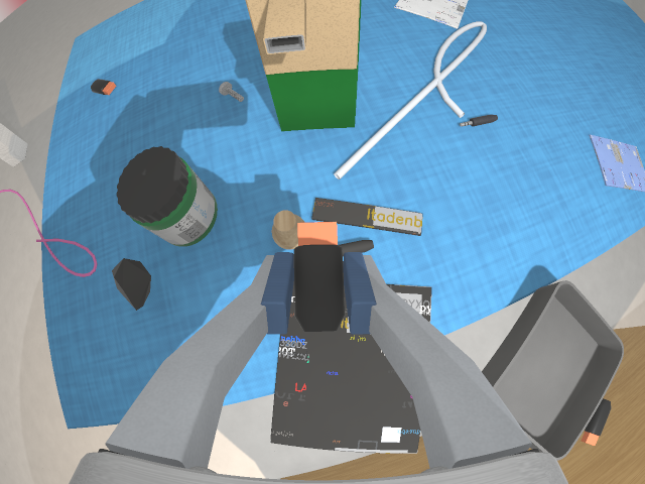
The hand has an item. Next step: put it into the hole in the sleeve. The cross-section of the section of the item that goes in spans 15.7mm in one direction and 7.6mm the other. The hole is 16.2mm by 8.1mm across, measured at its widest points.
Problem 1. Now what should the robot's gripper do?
Tilt the item's back end 3° toward the camera, pivoting on its leading end. Twist it 3° counterclockwise, as seen from its back end. Move the item 14 mm left and 25 mm toward the camera. Then slide it straight in.
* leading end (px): [317, 224]
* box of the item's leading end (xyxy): [297, 221, 336, 227]
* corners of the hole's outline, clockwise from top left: [266, 39], [301, 36], [303, 48], [269, 52]
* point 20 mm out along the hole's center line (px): [283, 72]
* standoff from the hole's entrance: 82 mm
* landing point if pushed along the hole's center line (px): [313, 79]
